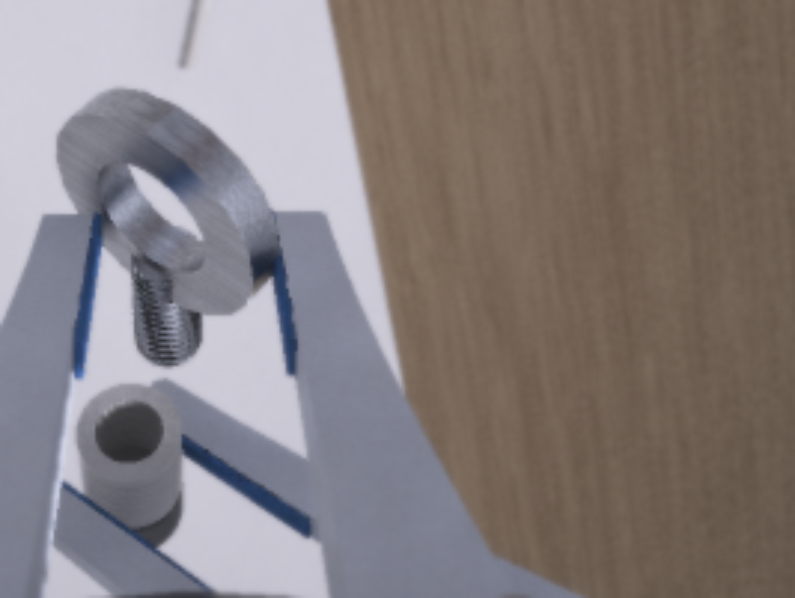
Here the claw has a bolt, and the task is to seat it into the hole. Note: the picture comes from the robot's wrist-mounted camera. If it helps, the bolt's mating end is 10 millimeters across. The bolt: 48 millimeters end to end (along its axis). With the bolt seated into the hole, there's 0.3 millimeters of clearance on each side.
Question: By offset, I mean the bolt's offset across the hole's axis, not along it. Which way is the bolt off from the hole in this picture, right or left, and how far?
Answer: Right, 6.5 mm
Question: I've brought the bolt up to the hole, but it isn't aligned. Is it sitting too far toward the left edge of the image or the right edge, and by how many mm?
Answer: The right edge, 6.5 mm
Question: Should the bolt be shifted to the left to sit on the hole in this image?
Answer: Yes
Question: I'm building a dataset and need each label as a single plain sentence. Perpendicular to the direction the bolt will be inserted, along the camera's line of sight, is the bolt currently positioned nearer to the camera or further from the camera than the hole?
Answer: It is positioned further from the camera.
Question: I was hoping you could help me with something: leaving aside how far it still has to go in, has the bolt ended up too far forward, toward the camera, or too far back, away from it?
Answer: back
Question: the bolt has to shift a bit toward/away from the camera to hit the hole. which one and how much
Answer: toward, 3.9 mm
